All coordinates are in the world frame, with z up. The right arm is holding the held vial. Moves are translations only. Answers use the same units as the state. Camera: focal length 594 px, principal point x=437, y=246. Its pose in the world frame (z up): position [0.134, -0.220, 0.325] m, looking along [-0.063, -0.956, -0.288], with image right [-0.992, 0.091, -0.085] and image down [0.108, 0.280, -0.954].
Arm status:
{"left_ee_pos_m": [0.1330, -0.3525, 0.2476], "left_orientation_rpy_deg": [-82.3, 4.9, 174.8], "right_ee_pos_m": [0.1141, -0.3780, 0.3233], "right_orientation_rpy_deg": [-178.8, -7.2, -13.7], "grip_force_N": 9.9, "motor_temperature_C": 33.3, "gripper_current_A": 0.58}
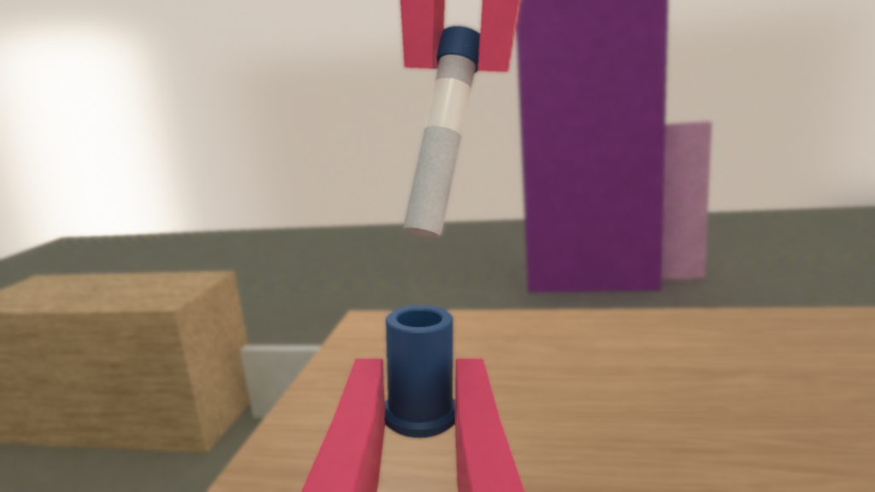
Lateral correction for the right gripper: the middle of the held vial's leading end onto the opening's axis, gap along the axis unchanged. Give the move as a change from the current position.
[0.0009, 0.0030, 0.0001]

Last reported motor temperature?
33.3 C
